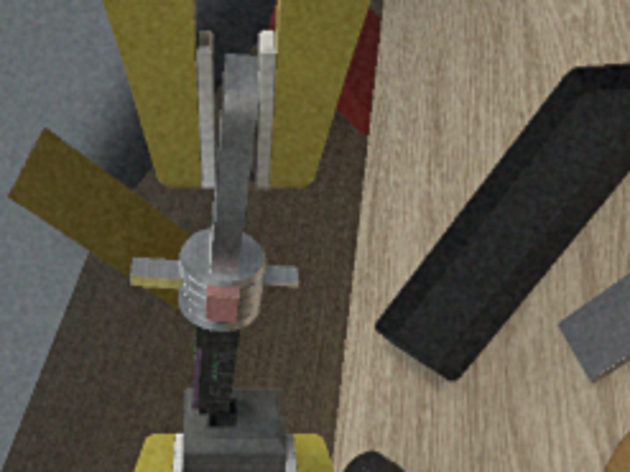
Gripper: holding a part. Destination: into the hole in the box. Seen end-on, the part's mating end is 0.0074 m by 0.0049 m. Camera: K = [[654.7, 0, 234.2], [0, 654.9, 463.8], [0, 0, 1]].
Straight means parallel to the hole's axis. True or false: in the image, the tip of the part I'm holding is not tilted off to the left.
False

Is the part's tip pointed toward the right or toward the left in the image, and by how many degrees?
Toward the left, 6°

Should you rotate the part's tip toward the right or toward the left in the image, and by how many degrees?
Toward the right, 6°

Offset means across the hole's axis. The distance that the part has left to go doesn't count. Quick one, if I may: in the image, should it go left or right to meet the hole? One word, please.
right

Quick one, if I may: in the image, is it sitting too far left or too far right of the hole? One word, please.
left
